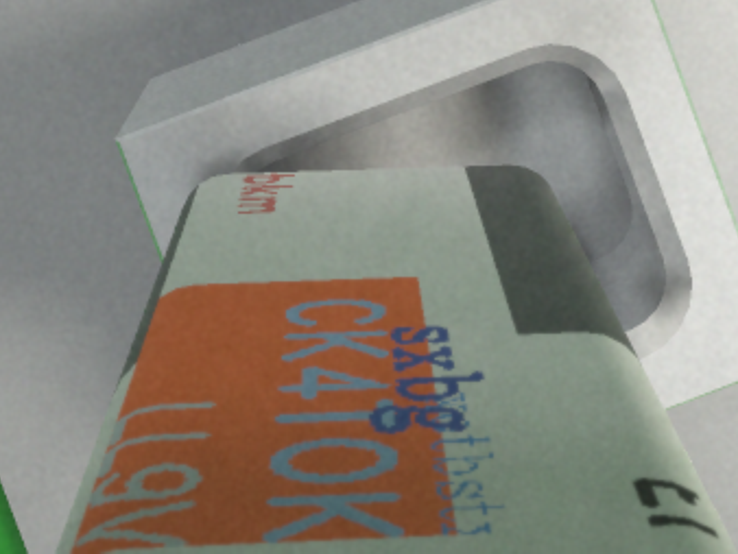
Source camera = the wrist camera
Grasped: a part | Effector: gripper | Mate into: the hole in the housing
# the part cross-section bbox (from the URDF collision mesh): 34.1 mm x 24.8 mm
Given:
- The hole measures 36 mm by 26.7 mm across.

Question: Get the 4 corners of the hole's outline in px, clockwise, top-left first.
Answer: (219, 187), (586, 49), (686, 318), (321, 458)

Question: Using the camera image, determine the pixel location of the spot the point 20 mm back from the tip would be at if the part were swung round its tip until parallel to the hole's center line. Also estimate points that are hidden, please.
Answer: (371, 405)

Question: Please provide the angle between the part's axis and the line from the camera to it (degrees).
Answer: 19

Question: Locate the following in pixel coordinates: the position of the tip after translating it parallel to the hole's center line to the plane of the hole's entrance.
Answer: (371, 295)

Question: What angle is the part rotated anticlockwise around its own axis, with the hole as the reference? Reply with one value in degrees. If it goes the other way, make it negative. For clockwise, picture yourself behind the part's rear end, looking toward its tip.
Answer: -19

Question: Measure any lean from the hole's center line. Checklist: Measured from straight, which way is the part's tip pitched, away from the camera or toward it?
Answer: The tip is pitched 3° away from the camera.

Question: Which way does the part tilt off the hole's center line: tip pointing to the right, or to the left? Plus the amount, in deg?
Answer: 1° left

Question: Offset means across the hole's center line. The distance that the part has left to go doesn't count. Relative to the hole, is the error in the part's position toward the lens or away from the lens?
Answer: Away from the lens

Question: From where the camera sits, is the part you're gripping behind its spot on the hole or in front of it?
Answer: Behind

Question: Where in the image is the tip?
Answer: (371, 305)

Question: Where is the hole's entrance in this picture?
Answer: (454, 253)

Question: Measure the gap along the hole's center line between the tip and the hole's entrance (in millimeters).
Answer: 3

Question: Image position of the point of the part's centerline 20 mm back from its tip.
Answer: (376, 393)

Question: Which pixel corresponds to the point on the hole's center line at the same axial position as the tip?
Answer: (455, 263)

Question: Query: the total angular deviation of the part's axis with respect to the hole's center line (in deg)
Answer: 3
